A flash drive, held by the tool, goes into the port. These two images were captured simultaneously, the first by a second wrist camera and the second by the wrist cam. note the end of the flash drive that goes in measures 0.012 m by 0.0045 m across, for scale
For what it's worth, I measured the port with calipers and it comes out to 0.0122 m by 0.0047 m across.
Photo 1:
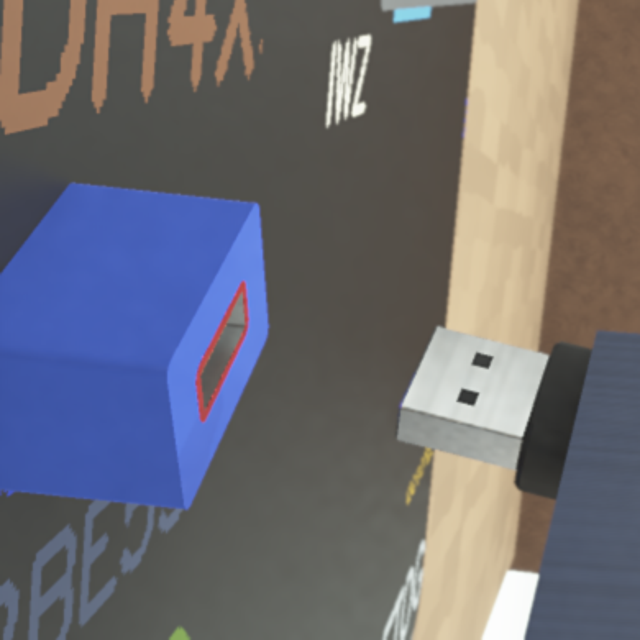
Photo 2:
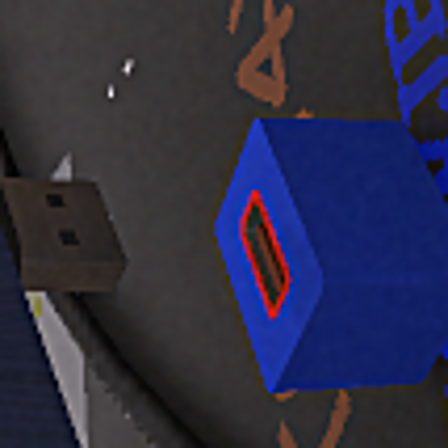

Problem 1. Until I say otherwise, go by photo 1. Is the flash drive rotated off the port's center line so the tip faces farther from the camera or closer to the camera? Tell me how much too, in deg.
0°
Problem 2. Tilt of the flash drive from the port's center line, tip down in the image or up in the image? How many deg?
up, 8°
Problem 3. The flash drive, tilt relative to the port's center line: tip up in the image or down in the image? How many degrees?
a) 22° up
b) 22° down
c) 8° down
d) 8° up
d
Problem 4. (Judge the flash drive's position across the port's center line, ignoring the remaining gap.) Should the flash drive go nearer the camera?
Yes
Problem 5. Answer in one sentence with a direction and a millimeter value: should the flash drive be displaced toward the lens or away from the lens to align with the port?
It should be displaced 1.9 mm toward the lens.
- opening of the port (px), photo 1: (223, 349)
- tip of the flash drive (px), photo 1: (415, 380)
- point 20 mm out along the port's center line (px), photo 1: (431, 371)
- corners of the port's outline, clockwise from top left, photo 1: (242, 290), (245, 326), (204, 412), (199, 374)
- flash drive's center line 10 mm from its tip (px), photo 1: (515, 406)
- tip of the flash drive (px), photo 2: (106, 235)
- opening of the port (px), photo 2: (264, 253)
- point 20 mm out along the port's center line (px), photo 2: (87, 253)
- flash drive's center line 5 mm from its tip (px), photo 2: (61, 234)
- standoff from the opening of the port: 18.3 mm
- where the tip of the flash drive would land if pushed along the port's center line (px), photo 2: (268, 235)
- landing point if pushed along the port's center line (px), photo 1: (227, 360)
